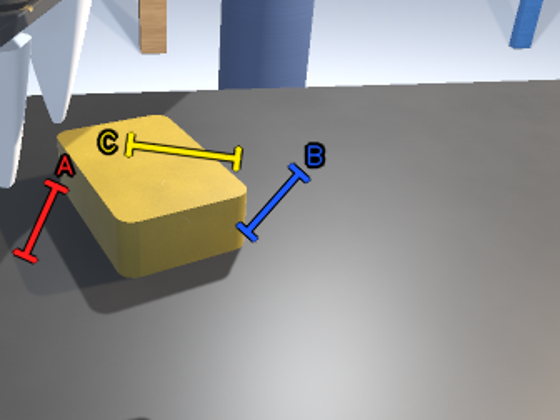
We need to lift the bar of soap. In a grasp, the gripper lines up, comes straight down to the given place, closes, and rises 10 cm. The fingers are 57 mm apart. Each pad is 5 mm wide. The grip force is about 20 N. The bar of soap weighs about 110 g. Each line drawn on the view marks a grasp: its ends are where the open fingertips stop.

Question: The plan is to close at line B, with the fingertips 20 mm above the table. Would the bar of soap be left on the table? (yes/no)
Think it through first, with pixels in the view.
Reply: Open fingertips: [246, 231] and [299, 173]
Way in: clear.
Between the pads: nothing. They close 7 mm to the side of it.
Answer: yes
